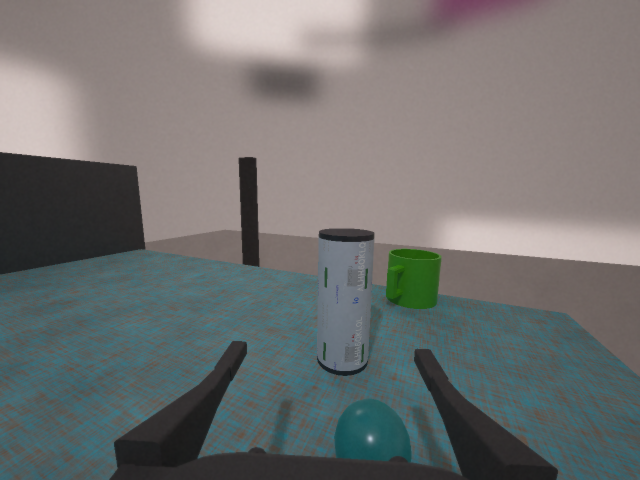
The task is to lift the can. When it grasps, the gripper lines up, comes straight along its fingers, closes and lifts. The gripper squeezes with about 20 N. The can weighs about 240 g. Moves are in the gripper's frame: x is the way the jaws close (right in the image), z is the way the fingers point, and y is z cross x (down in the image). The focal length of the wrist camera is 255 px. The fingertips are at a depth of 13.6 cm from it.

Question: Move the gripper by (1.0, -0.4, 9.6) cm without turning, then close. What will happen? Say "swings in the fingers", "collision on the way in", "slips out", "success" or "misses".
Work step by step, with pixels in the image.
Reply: Open fingertips: (292, 281) and (391, 284)
Their height above the table: 9.0 cm
Way in: clear.
The fingers overlap it by 0.4 cm from their tips.
They meet a corner or a slope.
That's too steep for friction to hold.
Answer: slips out

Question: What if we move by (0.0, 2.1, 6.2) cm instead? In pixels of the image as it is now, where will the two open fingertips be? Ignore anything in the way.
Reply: (273, 325) and (387, 330)

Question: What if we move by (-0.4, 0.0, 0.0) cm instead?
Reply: (240, 347) and (407, 354)

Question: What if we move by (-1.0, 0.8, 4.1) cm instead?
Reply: (253, 323) and (380, 328)

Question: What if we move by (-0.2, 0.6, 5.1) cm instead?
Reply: (268, 314) and (389, 319)
